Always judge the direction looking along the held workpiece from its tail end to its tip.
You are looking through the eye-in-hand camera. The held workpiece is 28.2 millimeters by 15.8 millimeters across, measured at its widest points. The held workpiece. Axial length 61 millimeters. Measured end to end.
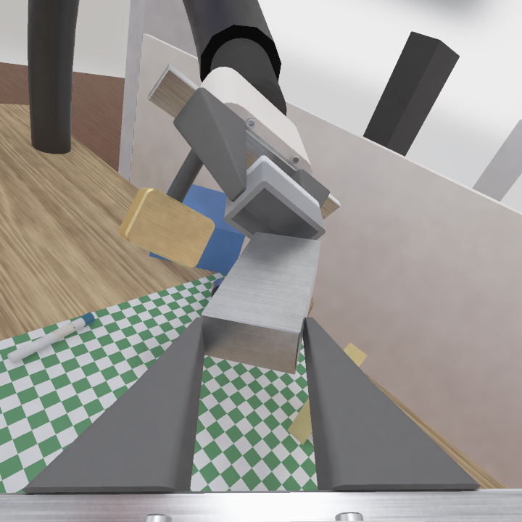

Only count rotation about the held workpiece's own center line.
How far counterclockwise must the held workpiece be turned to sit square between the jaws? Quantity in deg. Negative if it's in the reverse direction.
2
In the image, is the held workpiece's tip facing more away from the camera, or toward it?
Away
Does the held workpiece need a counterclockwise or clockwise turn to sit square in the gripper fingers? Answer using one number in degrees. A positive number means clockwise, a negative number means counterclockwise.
-2
